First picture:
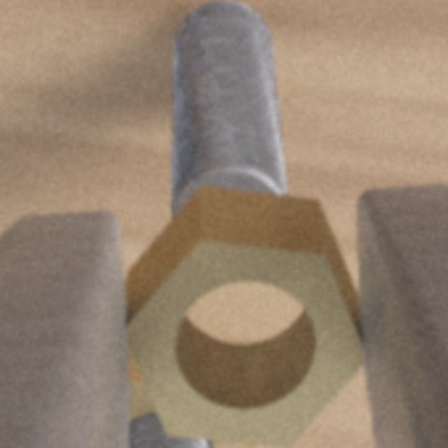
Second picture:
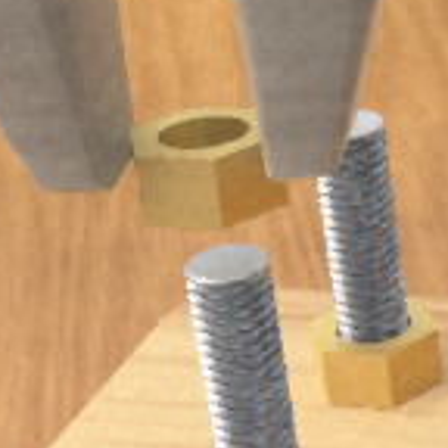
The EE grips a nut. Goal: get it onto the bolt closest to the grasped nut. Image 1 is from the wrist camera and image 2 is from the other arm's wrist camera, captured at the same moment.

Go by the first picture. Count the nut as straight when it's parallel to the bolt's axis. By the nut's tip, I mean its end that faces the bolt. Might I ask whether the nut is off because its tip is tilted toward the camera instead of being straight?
Yes
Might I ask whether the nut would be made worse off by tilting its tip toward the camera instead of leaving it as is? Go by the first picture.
Yes
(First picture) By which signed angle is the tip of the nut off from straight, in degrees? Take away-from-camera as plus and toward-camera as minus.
-3°
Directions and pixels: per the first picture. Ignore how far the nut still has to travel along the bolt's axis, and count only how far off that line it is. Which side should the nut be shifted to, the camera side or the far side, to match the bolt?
The camera side, 1.3 mm.
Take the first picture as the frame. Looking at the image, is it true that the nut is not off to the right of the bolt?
No
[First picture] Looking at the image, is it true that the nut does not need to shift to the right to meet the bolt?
Yes
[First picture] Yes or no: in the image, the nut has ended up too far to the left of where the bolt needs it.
No
